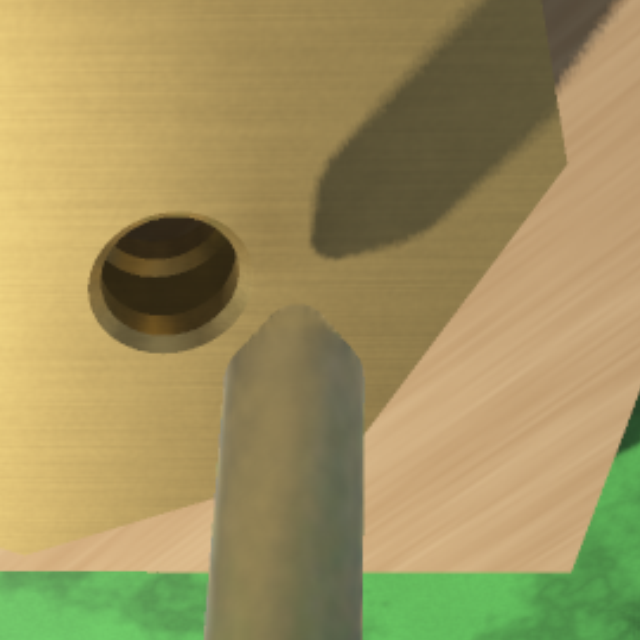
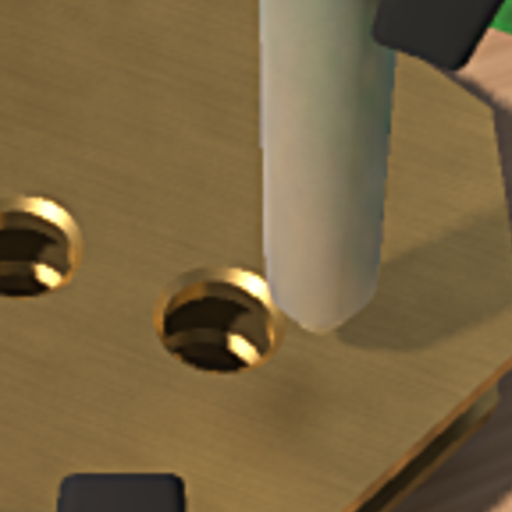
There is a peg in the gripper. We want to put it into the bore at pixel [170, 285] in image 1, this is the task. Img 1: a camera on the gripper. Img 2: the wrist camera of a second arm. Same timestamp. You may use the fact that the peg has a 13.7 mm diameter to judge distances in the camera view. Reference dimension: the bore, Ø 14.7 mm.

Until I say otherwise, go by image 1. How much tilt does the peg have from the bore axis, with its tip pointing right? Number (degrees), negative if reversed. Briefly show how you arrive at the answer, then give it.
Tip at [296, 327]
30 mm back along its center line: [286, 542]
If it were straight, that would be at [333, 525]
The difference has a component of 49.3 px left
At about 11.26 px/mm, that's 49.3 / 11.26 = 4.4 mm
Its tail end leans asin(4.4 / 30) = 8° that way, so its tip points right
Answer: 8
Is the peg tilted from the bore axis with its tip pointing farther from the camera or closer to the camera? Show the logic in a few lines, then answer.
If it were straight, the peg would be seen about 37° from end-on
It's seen about 40° from end-on
Its tail end leans 40 - 37 = 3° farther from the camera, so its tip points closer to the camera
Answer: closer
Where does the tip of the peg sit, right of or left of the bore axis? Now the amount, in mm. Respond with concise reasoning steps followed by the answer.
Tip at [296, 327], bore at [170, 285]
Gap along the axis ≈ 8.2 mm
Pushed straight in, it lands at [287, 281]
Its miss has a component of 116.2 px right
Scale that way ≈ 9.69 px/mm
Offset = 116.2 / 9.69 = 12.0 mm
Answer: 12.0 mm right
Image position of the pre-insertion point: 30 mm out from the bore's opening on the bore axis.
[191, 469]
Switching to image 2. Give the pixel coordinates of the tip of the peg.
[320, 313]
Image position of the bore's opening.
[219, 319]
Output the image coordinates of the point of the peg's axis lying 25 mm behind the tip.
[323, 192]
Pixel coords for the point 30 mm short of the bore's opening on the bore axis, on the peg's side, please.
[250, 172]
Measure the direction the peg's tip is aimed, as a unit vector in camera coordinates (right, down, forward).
[0.13, 0.50, 0.86]
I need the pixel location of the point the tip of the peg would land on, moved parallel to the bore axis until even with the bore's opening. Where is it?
[309, 349]
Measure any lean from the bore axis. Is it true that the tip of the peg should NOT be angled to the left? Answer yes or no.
no
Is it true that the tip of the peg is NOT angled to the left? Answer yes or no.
yes
